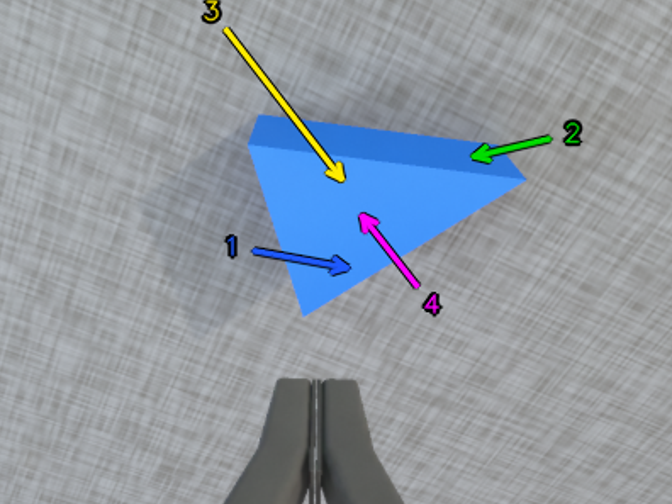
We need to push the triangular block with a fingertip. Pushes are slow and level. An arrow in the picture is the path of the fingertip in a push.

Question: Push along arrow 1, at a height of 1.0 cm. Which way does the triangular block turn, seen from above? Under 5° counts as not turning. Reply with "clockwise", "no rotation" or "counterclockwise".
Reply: counterclockwise
